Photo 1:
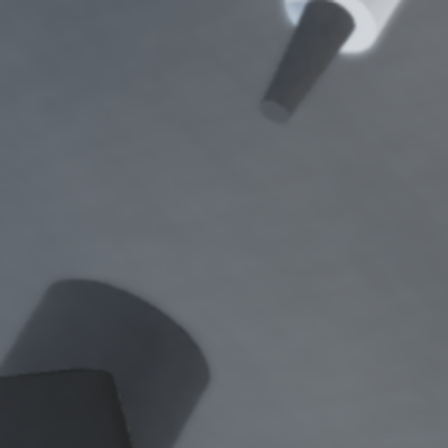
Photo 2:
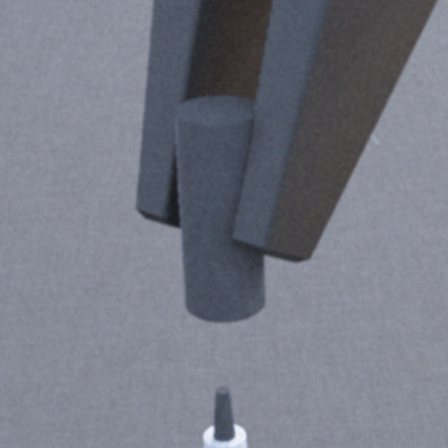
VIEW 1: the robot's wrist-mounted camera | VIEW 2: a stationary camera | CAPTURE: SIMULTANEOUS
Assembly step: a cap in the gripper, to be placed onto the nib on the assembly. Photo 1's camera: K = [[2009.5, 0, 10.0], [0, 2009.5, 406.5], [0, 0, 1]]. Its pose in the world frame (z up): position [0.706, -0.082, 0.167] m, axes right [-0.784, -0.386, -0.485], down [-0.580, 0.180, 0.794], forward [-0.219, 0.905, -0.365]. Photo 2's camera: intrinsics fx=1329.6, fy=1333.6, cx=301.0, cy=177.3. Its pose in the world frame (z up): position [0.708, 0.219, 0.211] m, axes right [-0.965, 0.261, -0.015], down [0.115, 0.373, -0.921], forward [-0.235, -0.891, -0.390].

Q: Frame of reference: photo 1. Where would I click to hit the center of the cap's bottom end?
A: (127, 335)
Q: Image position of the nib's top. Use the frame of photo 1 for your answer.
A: (274, 112)
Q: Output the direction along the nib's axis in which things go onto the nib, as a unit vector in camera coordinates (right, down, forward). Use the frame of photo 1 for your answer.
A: [0.49, -0.79, 0.37]
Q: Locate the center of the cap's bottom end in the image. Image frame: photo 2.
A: (225, 304)
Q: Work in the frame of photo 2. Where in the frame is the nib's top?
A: (222, 389)
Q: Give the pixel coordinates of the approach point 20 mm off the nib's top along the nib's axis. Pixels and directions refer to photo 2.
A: (217, 282)
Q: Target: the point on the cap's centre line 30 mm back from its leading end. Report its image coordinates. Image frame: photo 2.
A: (217, 125)
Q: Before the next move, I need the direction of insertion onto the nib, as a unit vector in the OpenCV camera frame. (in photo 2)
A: [0.02, 0.92, 0.39]
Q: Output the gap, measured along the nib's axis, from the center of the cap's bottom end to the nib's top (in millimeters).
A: 18.1 mm
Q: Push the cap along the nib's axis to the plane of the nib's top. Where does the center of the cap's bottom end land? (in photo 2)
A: (229, 402)
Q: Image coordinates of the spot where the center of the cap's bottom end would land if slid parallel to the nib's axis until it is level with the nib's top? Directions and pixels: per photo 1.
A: (247, 133)
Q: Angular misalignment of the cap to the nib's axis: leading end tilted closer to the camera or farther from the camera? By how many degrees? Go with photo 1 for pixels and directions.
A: 0.0°
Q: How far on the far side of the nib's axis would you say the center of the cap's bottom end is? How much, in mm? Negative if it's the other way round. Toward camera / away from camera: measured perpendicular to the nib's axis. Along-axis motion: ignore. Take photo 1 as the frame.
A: 4.0
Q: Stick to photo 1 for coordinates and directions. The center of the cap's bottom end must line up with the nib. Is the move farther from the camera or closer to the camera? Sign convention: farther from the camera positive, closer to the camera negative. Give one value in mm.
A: -4.0
